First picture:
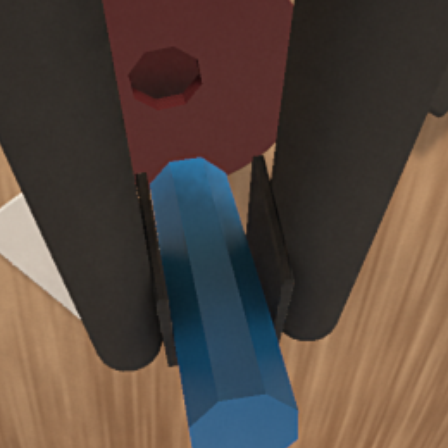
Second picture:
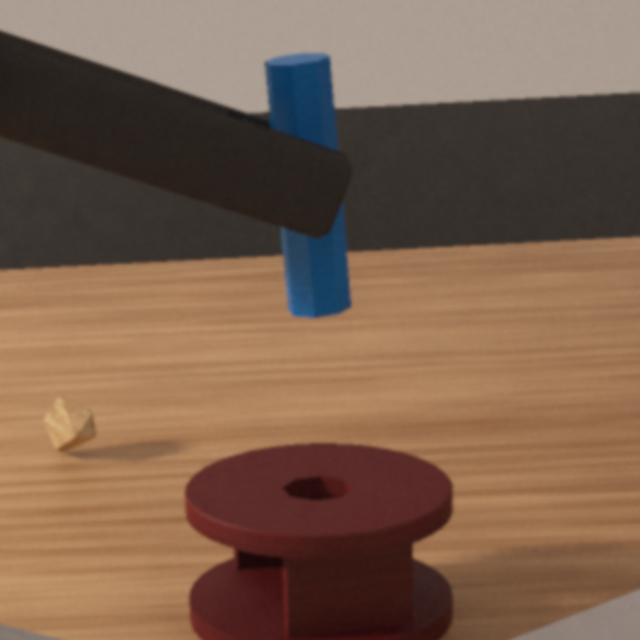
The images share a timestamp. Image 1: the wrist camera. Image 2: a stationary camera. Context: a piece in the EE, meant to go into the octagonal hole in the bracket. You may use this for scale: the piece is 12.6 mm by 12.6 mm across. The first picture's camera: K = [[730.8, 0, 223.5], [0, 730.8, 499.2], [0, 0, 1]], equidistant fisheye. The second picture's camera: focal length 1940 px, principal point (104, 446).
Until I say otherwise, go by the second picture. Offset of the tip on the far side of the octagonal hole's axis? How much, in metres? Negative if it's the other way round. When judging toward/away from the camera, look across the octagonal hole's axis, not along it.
0.000

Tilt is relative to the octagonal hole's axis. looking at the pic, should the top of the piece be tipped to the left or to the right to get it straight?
right

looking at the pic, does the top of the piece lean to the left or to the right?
left

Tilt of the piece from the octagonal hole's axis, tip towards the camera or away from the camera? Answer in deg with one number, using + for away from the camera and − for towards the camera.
1
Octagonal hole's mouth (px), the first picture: (165, 78)
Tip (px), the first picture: (189, 191)
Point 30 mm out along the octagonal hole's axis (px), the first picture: (183, 152)
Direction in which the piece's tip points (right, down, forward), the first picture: [-0.15, -0.82, 0.56]
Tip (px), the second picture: (319, 308)
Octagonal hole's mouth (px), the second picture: (317, 488)
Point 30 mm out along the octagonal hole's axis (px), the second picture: (315, 356)
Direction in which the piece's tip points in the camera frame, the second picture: [0.12, 0.93, 0.34]
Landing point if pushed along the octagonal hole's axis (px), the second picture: (323, 488)
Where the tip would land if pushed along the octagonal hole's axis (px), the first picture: (163, 83)

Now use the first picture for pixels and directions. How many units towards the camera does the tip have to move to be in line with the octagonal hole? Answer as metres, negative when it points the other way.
0.001
